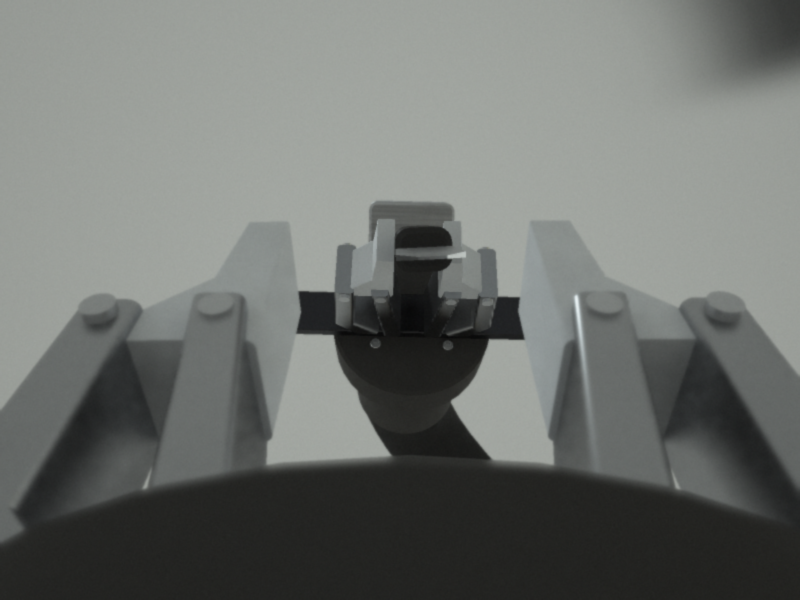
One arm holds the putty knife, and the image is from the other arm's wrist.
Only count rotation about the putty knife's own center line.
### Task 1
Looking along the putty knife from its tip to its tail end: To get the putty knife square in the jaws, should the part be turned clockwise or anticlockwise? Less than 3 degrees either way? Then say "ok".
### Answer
Clockwise

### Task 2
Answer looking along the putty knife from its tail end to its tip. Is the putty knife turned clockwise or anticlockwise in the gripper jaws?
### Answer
Clockwise

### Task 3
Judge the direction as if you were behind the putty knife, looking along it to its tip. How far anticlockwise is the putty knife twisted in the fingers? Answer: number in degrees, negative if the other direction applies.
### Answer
-5
